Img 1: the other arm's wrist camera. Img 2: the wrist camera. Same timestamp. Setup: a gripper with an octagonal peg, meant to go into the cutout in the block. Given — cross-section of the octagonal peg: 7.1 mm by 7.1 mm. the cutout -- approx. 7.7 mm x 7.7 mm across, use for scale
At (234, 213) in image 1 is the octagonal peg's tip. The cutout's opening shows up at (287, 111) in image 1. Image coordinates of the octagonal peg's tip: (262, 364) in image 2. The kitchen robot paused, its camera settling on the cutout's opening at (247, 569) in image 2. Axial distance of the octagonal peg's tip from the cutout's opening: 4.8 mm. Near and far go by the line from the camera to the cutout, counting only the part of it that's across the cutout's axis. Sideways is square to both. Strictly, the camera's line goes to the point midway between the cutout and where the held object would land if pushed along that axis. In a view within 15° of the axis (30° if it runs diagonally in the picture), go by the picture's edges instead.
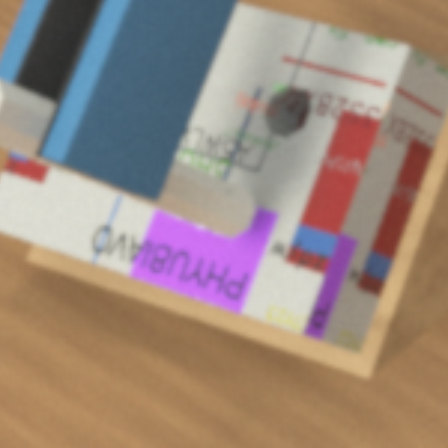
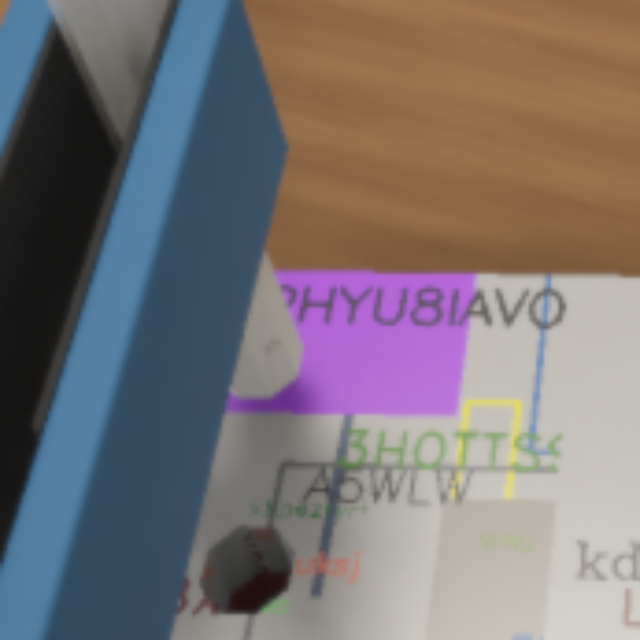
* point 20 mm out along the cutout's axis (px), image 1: (212, 71)
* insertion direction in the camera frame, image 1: [0.37, 0.36, 0.85]
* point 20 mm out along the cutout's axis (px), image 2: (194, 455)
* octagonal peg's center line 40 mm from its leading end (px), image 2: (144, 84)
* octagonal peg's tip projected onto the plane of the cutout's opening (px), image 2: (273, 391)
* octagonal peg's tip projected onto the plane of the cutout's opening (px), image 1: (252, 220)
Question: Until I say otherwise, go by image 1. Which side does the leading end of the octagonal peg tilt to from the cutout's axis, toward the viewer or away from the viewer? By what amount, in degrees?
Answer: away, 1 degree
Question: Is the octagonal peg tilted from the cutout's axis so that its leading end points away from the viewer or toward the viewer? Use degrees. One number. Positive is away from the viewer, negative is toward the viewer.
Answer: 1
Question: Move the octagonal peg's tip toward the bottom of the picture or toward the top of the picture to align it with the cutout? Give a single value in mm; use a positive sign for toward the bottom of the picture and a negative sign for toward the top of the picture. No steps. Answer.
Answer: -16.6
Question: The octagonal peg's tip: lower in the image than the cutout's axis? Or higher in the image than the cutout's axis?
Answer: lower
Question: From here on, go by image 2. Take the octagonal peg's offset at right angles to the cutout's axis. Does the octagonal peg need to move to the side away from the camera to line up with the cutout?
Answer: No
